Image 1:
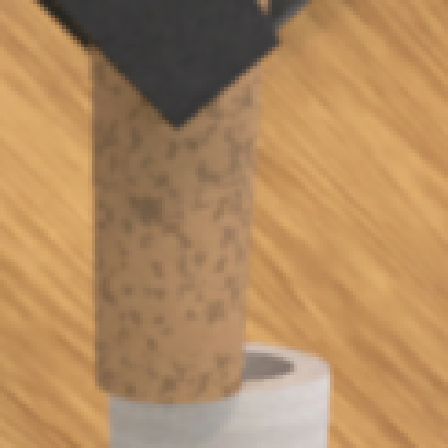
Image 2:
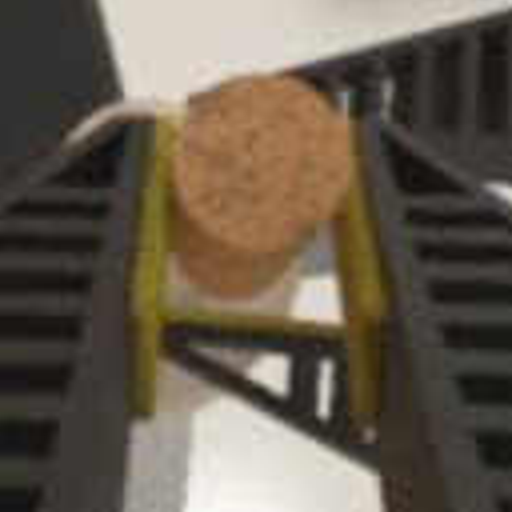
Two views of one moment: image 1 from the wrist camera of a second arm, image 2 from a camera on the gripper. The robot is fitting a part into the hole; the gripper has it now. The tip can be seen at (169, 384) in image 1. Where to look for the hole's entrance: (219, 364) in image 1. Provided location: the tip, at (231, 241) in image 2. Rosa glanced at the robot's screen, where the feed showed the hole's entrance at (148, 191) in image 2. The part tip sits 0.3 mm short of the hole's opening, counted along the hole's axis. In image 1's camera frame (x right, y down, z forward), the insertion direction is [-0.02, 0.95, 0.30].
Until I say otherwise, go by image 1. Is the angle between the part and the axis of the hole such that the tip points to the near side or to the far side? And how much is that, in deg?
far side, 1°
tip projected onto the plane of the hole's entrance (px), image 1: (168, 387)
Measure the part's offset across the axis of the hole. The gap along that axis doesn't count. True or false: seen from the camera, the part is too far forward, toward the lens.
True
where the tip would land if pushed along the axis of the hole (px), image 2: (231, 241)
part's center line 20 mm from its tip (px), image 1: (174, 148)
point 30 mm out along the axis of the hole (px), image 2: (138, 124)
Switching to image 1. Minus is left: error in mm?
-4.6 mm
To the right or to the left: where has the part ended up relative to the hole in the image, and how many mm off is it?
To the left, 4.6 mm
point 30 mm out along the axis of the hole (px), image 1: (228, 30)
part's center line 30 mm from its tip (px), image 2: (252, 183)
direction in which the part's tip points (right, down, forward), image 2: [-0.05, 0.32, 0.94]
